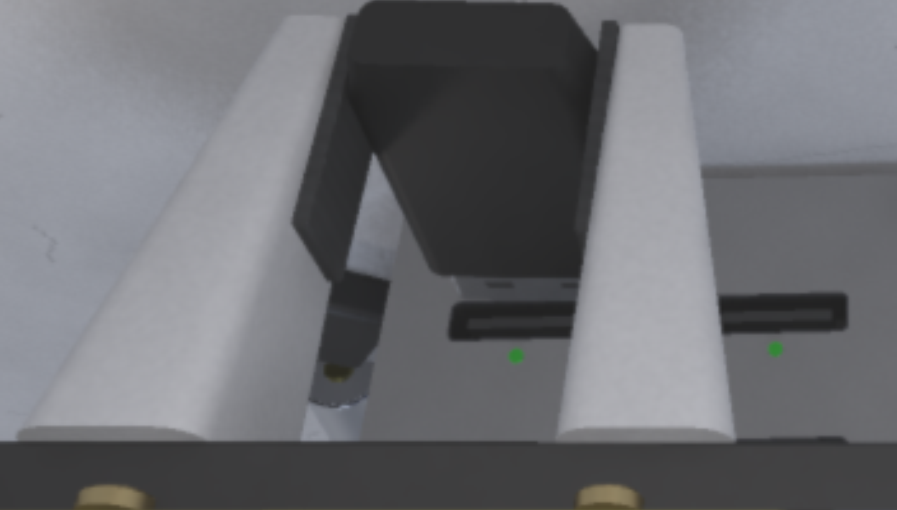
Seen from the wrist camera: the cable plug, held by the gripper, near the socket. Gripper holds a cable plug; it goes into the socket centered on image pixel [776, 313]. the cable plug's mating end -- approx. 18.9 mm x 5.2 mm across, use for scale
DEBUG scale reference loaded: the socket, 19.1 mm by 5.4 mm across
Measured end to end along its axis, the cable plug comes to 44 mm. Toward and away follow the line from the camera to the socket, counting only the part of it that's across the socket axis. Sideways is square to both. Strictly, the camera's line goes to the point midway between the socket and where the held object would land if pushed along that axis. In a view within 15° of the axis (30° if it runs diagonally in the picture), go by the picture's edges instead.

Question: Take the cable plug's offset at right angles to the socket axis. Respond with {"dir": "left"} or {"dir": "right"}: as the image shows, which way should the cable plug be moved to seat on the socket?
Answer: {"dir": "right"}
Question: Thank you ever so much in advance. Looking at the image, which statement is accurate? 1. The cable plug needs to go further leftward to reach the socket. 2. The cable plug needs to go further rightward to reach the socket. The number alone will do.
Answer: 2
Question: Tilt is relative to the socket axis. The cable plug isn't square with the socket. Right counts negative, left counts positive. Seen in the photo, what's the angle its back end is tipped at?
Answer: -5°
